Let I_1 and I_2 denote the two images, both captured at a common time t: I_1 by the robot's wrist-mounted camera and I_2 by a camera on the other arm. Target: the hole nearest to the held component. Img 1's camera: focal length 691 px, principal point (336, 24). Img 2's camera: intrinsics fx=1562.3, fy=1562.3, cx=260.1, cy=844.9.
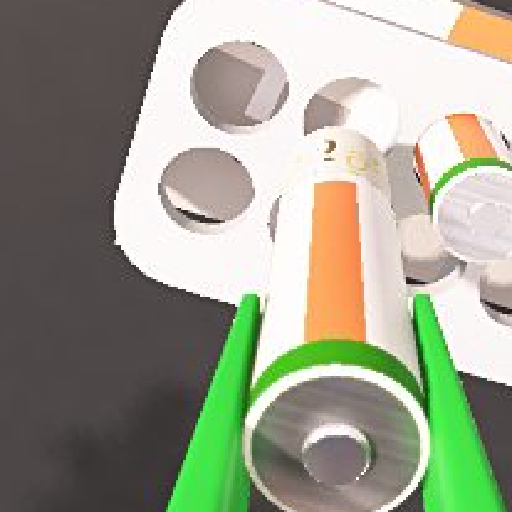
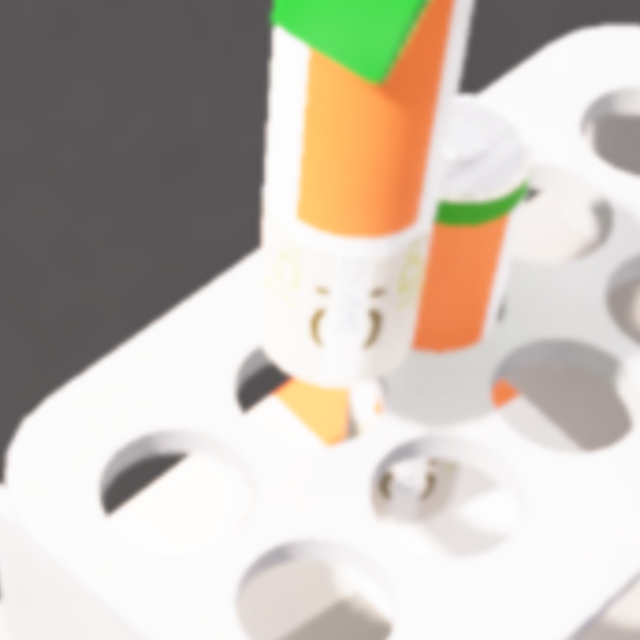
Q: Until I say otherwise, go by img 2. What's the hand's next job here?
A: Move the held component 2.8 mm left and 4.8 mm farther from the camera. Then push it straight in.
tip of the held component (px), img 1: (336, 173)
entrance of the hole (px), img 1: (351, 124)
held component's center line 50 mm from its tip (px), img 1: (336, 330)
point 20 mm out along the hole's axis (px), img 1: (353, 160)
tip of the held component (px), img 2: (335, 329)
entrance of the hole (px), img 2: (309, 389)
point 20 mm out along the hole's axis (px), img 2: (320, 285)
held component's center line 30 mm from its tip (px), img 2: (357, 142)
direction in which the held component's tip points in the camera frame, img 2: [-0.04, 0.45, 0.89]
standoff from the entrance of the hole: 17.1 mm
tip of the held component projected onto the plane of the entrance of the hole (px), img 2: (325, 416)
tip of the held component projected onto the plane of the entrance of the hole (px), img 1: (336, 141)

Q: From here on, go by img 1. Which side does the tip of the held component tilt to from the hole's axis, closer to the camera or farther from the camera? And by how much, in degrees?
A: 0°
